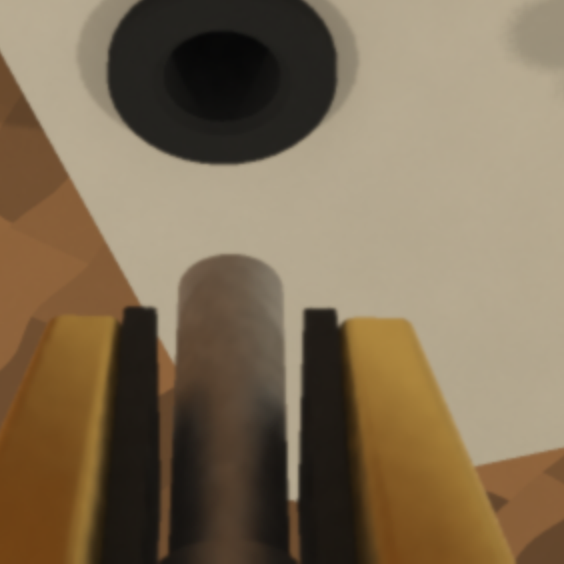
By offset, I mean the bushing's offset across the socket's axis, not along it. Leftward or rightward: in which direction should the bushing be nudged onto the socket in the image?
Leftward

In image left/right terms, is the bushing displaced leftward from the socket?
No

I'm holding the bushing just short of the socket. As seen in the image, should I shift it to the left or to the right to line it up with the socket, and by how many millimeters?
To the left, 0.7 mm
